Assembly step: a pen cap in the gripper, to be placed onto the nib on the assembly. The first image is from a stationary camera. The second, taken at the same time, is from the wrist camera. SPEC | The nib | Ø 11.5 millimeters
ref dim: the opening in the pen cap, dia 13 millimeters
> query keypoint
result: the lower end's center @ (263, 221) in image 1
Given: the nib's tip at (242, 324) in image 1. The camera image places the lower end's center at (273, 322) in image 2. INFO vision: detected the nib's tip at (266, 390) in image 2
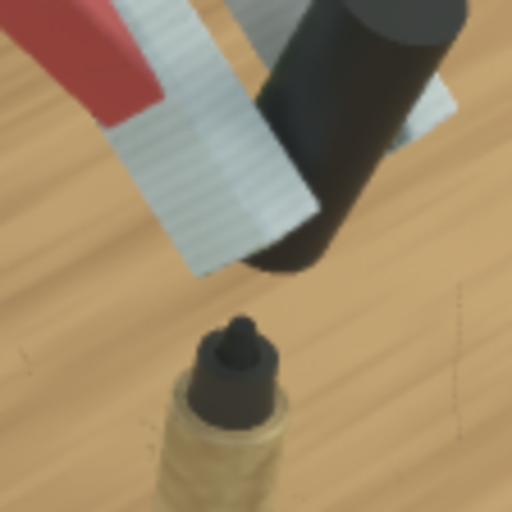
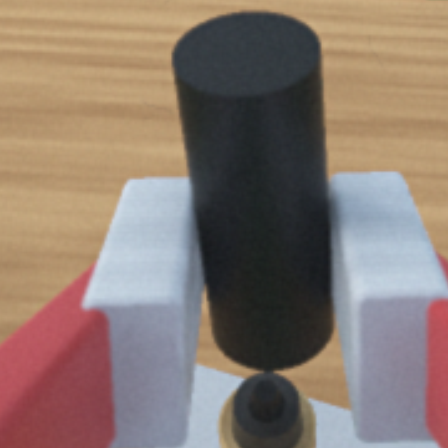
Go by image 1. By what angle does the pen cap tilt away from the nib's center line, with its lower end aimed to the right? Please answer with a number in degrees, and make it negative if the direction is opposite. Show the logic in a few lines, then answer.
Lower end at (263, 221)
30 mm back along its center line: (353, 69)
If it were straight, that would be at (294, 35)
The difference has a component of 64.4 px to the right
At about 8.48 px/mm, that's 64.4 / 8.48 = 7.6 mm
Its top leans asin(7.6 / 30) = 15° that way, so its lower end points to the left
Answer: -15
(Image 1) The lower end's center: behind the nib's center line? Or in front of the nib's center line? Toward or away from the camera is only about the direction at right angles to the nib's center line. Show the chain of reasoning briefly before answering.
Image 1: lower end at (263, 221), nib at (242, 324)
Image 2: lower end at (273, 322), nib at (266, 390)
Let g be the gap along the axis, d the offset away from image 1's camera, and s the offset to the right in image 1
s ≈ 0.5 mm
In image 1 it looks 13.1 mm out along the axis: 0.73 g + 0.68 d = 13.1
In image 2 it looks 8.8 mm out along the axis: 0.38 g - 0.5 d + 0.78 s = 8.8
Solving: g = 19.7 mm, d = -1.9 mm
Answer: in front
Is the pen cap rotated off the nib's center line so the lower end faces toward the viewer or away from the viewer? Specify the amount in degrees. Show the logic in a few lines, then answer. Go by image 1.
If it were straight, the pen cap would be seen about 49° from end-on
It's seen about 44° from end-on
Its top leans 49 - 44 = 5° toward the viewer, so its lower end points away from the viewer
Answer: away, 5°
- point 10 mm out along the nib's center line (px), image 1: (252, 266)
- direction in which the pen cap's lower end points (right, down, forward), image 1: [-0.30, 0.66, 0.69]
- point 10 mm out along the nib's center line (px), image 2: (265, 362)
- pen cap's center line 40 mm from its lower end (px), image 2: (249, 85)
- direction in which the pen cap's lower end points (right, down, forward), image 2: [0.07, 0.82, 0.56]
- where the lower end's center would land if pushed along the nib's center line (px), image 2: (274, 380)
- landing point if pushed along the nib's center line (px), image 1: (245, 335)
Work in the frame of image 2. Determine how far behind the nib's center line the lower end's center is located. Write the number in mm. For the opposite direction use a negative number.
1.5
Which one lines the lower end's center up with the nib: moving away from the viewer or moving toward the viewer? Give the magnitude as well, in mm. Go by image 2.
toward, 1.5 mm
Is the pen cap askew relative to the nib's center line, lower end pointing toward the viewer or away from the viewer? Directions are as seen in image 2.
toward
